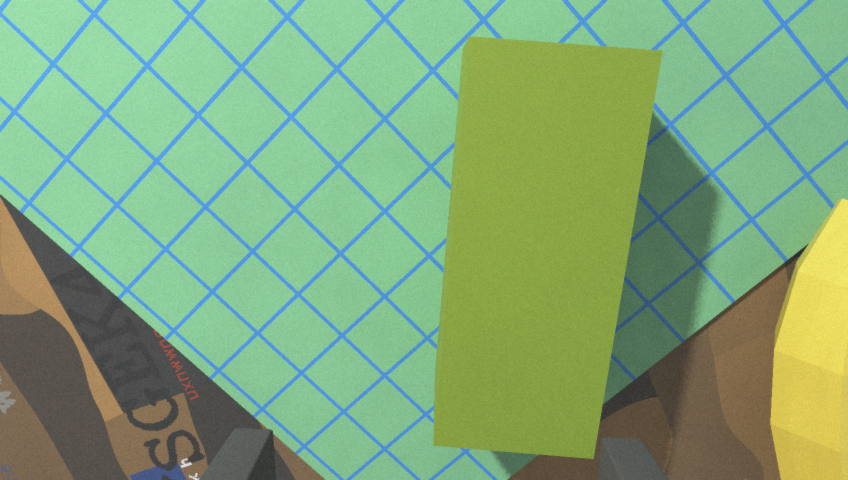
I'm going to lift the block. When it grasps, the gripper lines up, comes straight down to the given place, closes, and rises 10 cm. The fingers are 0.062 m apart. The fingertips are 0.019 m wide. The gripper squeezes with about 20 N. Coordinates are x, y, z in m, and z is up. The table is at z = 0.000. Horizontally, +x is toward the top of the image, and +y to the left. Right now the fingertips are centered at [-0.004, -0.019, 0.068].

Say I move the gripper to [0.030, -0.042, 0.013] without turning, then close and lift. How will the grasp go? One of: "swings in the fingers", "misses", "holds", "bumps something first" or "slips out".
holds
